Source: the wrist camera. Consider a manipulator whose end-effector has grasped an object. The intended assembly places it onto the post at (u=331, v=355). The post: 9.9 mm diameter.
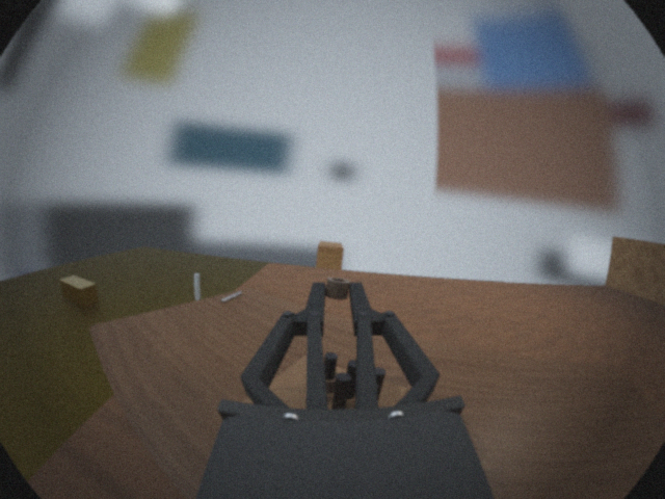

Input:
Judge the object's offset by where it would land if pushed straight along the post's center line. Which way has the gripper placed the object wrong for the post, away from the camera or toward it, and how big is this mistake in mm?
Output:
Away from the camera, 11 mm.
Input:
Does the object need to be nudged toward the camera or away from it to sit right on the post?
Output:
Toward it
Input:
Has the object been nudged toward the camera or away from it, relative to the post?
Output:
Away from it
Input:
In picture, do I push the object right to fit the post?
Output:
Yes
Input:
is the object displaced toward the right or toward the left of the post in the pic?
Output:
toward the left
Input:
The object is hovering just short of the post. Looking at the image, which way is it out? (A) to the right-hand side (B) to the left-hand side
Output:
B
